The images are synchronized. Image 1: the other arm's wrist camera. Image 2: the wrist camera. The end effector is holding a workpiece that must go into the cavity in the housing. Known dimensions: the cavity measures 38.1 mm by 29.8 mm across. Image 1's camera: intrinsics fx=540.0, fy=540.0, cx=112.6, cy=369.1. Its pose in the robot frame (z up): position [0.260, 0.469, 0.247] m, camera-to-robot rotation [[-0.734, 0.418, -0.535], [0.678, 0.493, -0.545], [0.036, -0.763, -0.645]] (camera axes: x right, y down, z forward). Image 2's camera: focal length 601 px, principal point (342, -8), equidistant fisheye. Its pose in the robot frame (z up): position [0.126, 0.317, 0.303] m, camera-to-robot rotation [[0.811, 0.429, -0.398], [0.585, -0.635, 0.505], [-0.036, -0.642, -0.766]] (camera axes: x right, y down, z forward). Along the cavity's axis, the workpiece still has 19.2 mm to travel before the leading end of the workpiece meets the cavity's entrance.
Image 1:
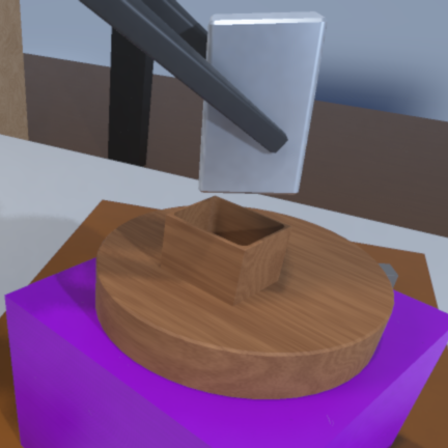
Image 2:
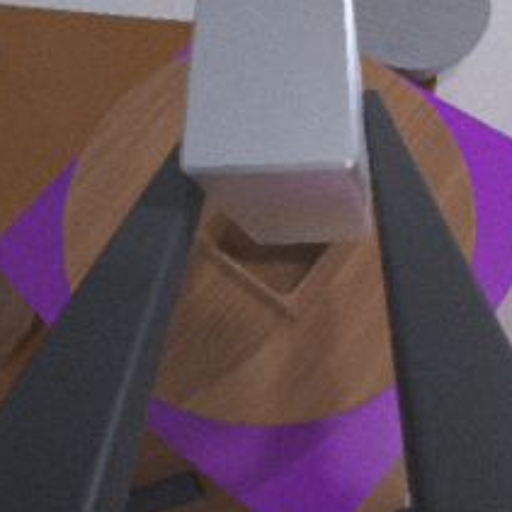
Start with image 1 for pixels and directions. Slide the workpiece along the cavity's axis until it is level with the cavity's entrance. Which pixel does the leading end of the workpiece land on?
(237, 229)

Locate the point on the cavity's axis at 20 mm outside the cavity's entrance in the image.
(237, 171)

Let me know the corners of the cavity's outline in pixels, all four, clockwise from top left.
(170, 214), (215, 196), (287, 226), (244, 247)

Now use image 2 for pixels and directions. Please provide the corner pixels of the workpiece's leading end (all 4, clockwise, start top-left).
(259, 109), (360, 103), (367, 236), (256, 240)

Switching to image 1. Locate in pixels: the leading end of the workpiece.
(246, 182)

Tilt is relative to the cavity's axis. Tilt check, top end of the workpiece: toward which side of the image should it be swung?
Right

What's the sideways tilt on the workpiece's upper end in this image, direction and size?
Left, 5°

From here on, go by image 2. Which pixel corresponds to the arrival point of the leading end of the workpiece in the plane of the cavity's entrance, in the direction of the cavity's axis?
(316, 198)

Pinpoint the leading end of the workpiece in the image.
(310, 170)

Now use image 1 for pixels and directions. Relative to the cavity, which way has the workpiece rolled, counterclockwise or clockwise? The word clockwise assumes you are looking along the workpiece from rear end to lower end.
counterclockwise

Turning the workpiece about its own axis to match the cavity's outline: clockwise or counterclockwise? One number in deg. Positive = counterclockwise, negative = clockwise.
-38

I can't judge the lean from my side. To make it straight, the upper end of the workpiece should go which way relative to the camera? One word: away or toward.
toward

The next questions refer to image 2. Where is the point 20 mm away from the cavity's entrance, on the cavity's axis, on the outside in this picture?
(275, 183)

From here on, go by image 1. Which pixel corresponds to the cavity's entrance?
(228, 219)

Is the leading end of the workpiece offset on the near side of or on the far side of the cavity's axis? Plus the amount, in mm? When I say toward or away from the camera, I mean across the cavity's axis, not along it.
near side, 7.7 mm

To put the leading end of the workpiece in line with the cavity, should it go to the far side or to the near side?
far side

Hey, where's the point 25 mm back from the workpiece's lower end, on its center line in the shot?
(254, 111)

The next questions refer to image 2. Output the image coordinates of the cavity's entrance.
(285, 211)

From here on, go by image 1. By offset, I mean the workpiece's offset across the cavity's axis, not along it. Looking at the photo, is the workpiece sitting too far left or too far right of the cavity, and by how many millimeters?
Too far right, 4.1 mm

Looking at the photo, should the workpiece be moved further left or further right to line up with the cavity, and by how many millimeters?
Further left, 4.1 mm

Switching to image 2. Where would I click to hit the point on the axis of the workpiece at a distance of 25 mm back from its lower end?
(294, 131)
